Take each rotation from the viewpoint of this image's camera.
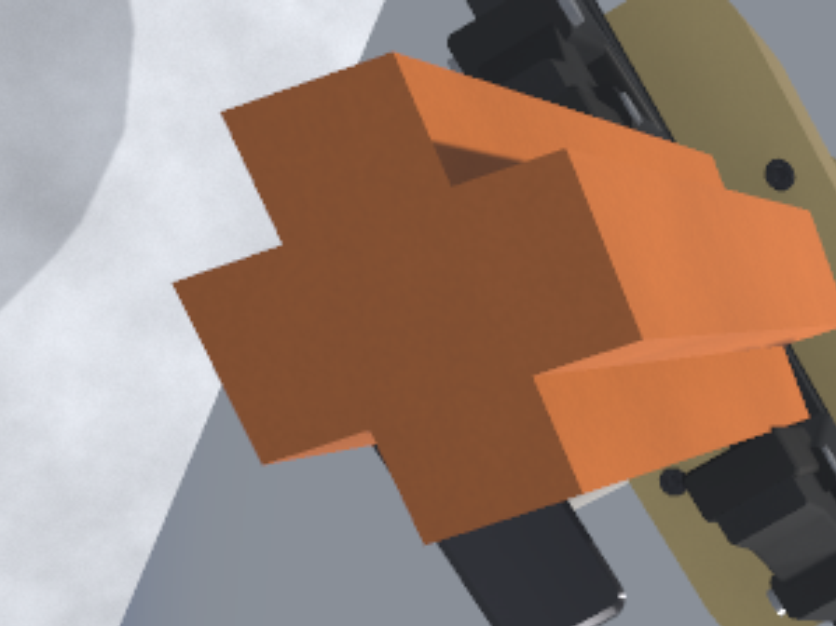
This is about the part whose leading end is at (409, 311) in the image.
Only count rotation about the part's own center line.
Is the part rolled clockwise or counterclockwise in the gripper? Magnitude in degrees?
clockwise, 11°
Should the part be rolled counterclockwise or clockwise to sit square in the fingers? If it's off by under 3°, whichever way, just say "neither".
counterclockwise
